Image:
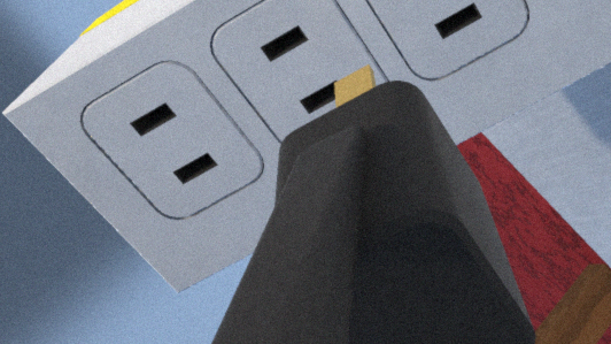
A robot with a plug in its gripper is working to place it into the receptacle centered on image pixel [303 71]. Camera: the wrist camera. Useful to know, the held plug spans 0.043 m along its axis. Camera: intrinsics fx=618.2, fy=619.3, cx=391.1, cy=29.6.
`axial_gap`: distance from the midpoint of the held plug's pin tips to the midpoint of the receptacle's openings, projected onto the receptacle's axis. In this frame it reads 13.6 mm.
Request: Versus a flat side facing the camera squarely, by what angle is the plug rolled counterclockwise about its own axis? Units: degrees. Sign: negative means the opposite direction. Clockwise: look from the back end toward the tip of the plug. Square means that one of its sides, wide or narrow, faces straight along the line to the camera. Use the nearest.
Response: 22
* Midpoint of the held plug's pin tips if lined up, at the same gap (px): (299, 107)

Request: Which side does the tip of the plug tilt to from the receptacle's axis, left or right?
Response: Left
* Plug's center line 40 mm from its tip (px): (406, 309)

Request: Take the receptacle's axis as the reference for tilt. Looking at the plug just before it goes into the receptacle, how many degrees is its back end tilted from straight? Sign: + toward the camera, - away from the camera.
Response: -4°
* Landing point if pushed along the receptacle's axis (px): (369, 68)

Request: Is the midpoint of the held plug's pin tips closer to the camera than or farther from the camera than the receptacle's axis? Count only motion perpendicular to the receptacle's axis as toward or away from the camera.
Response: Closer
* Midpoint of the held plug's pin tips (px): (373, 104)
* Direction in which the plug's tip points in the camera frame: [-0.11, -0.43, 0.90]
